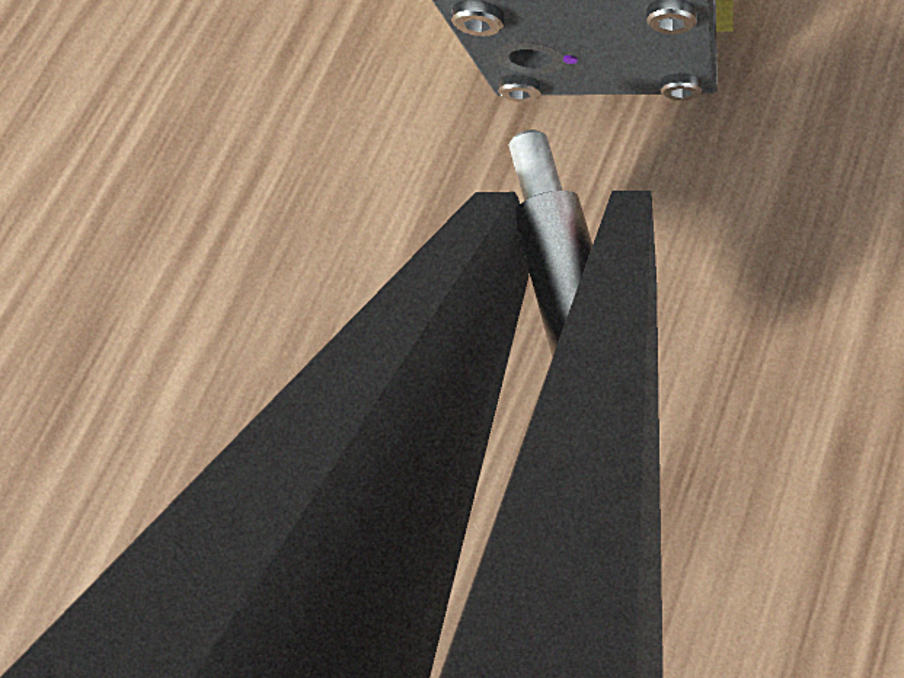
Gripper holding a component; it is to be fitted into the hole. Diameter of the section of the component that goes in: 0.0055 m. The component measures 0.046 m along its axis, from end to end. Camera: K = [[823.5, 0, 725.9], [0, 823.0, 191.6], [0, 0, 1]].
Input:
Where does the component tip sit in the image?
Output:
[526, 136]
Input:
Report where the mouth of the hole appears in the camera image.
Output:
[530, 58]
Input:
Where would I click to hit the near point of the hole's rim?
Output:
[530, 49]
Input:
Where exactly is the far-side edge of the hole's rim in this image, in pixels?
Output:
[529, 67]
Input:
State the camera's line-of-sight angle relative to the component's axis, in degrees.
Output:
65 degrees
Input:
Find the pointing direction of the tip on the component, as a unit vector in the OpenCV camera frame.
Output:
[-0.32, -0.90, 0.30]
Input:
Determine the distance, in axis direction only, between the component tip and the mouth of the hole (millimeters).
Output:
11.8 mm
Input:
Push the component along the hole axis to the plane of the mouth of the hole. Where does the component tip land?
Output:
[531, 61]
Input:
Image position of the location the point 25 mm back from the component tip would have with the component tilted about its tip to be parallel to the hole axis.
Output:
[515, 309]
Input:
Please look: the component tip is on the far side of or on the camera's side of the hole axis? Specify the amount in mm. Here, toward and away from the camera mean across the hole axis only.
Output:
far side, 0.8 mm
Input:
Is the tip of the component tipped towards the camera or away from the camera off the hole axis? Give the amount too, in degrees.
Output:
away, 7 degrees
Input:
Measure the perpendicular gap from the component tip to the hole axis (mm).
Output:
0.8 mm
